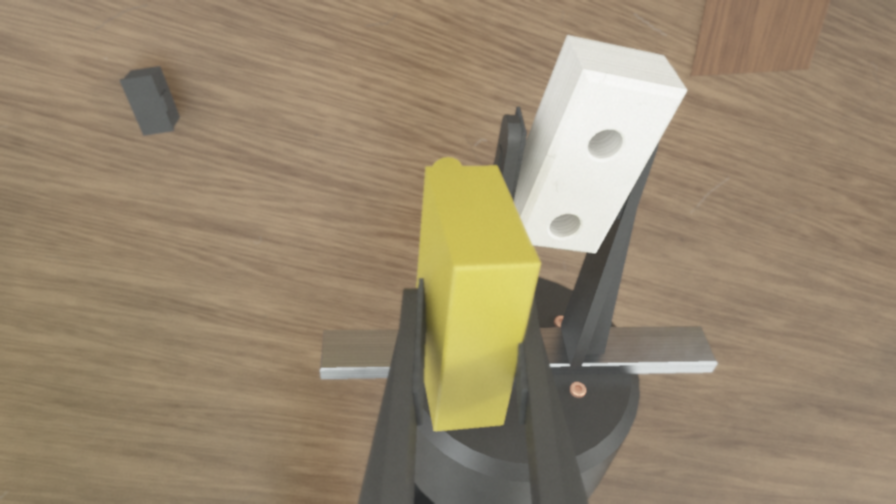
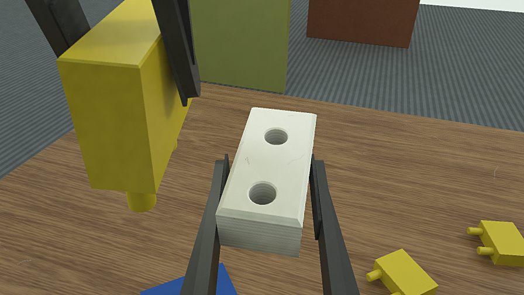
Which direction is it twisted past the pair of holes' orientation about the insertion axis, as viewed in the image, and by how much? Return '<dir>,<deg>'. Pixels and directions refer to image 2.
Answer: counterclockwise,8
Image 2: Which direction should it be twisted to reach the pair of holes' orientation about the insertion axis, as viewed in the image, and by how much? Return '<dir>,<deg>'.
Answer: clockwise,8
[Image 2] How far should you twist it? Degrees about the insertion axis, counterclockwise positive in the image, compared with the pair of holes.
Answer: -8
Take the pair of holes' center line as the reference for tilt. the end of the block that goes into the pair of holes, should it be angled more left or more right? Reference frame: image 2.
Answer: right
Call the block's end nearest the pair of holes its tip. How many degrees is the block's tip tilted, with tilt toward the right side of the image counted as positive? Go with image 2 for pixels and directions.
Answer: -6°
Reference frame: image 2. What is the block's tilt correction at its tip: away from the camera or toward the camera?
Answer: The tip needs 4° away from the camera.
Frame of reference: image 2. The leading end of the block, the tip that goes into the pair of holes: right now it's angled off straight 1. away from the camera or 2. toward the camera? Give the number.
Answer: 2
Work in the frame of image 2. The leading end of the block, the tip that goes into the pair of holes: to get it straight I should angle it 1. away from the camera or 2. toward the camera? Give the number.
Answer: 1
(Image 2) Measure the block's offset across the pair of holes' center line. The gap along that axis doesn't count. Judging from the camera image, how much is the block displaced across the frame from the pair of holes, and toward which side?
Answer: 32 mm toward the left
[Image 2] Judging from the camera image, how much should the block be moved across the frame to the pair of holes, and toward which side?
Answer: 32 mm toward the right
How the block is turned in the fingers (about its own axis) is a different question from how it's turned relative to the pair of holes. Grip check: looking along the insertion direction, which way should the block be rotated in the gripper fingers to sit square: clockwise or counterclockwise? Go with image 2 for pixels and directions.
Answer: Counterclockwise
